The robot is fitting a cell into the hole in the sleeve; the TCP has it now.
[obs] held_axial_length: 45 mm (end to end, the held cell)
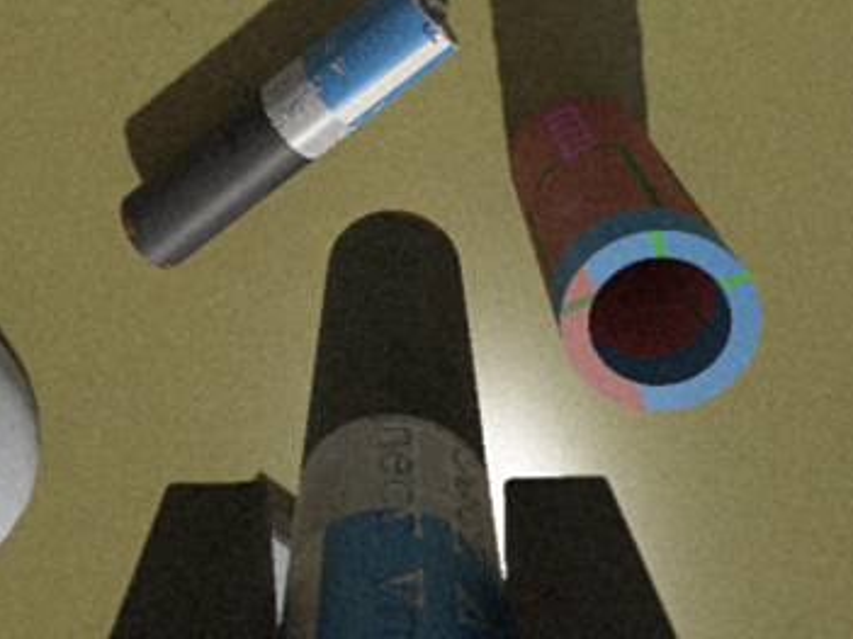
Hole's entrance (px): [659, 322]
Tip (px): [394, 269]
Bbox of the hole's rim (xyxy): [587, 256, 731, 386]
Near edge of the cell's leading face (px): [376, 211]
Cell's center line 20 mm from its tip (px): [394, 465]
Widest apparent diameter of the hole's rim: 144 px
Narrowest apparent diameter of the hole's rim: 128 px
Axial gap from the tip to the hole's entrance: 8 mm
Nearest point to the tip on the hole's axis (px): [690, 384]
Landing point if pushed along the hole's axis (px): [392, 218]

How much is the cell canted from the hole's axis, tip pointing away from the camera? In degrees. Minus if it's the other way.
0.2

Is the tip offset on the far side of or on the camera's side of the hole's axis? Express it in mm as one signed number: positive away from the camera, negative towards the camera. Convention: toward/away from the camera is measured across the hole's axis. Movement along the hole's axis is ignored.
-16
